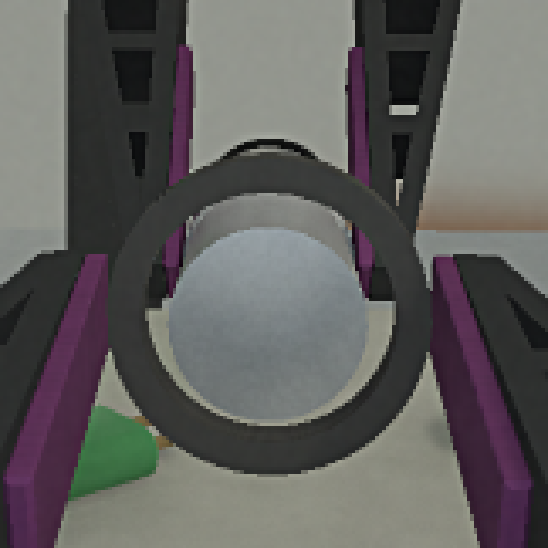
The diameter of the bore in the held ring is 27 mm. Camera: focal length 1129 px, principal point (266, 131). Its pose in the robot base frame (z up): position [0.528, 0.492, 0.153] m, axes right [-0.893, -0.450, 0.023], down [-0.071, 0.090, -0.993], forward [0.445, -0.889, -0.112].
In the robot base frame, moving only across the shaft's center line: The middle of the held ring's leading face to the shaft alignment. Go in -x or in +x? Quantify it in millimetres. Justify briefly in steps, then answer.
Move right ≈ -0.2 mm, along [-0.89, -0.45, 0.01]
Move away from the camera ≈ 5.7 mm, along [-0.01, -0.02, -1.00]
x: -0.2 × -0.89 + 5.7 × -0.01 = 0.1 mm
Final answer: +x, 0.1 mm

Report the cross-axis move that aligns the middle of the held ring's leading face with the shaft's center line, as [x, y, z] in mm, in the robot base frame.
[0.1, 0.0, -5.7]

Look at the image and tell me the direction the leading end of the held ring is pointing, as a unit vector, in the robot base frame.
[0.41, -0.91, 0.02]

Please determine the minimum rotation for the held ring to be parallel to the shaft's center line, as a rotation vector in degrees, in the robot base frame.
[0, 0, 2]

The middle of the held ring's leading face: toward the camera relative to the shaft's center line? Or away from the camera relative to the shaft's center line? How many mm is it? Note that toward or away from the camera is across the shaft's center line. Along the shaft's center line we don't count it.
toward, 5.7 mm

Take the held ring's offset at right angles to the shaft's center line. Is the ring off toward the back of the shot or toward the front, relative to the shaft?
Toward the front
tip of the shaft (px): (268, 325)
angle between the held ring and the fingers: 11°
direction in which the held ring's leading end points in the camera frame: [0.05, -0.13, 0.99]
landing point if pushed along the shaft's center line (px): (270, 279)
